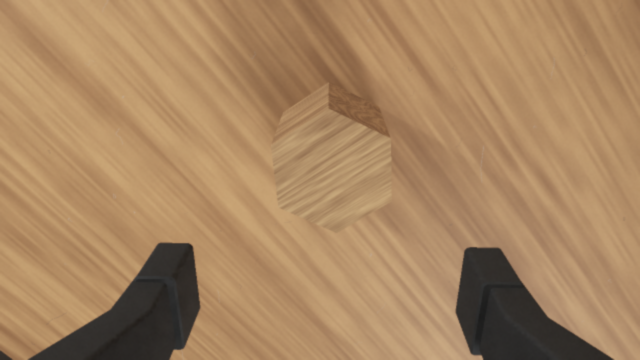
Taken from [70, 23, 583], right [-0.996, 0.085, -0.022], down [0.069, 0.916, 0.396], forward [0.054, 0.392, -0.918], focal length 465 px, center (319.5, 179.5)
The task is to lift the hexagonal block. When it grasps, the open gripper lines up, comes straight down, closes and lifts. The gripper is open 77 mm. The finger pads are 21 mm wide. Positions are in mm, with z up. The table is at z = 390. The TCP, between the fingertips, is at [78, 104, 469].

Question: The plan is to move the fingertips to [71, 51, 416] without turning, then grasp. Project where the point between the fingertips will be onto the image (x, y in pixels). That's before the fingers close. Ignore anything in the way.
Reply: [335, 64]

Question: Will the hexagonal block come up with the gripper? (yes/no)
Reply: no

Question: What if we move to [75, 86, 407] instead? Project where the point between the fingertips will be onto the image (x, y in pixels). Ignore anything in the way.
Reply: [331, 151]

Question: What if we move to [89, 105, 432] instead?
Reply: [297, 223]

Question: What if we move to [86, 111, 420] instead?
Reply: [308, 222]

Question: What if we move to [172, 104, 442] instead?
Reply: [66, 248]

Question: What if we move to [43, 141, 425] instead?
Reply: [418, 285]

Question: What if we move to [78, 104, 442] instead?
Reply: [328, 232]

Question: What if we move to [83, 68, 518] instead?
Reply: [278, 276]
